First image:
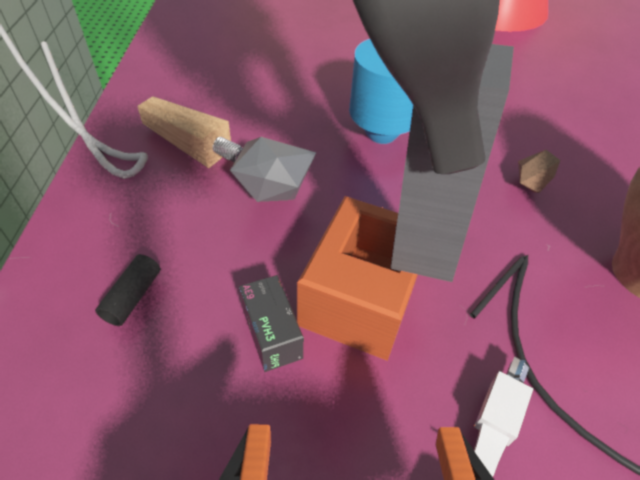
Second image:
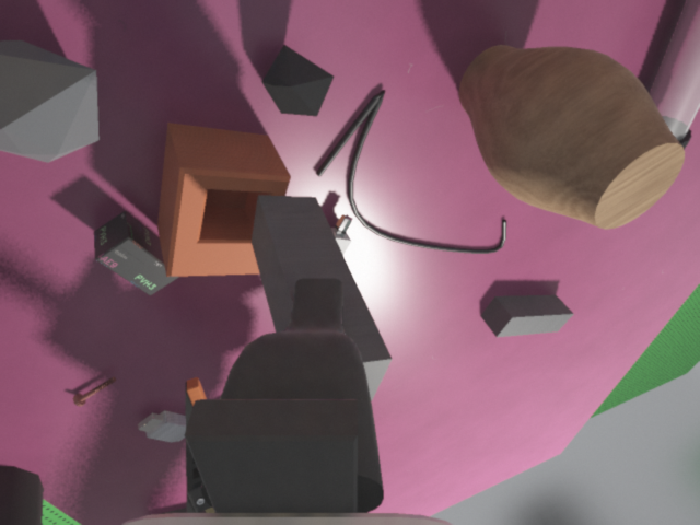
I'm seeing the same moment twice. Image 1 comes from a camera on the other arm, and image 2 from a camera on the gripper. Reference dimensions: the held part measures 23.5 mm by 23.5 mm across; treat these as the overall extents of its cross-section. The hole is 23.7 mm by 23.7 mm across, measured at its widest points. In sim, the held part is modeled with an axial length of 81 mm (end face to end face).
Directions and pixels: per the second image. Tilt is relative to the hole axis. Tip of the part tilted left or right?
Right
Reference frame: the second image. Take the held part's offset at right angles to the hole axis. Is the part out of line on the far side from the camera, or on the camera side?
On the far side from the camera, 9.3 mm.
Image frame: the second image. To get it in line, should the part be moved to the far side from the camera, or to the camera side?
To the camera side, 9.3 mm.
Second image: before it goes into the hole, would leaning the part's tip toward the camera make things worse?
no
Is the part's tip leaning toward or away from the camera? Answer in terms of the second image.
It's leaning away from the camera.
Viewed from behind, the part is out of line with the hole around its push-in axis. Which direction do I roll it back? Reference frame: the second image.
Clockwise
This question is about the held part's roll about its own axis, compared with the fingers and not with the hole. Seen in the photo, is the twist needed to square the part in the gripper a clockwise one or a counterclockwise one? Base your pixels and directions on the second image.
It's a counterclockwise twist.
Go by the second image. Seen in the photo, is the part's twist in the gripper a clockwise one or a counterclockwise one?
It's a clockwise twist.
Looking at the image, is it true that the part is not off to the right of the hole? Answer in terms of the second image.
No
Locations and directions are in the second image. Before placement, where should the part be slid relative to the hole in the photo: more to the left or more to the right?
It should be slid more to the left.
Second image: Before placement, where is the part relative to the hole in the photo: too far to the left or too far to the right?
It's too far to the right.
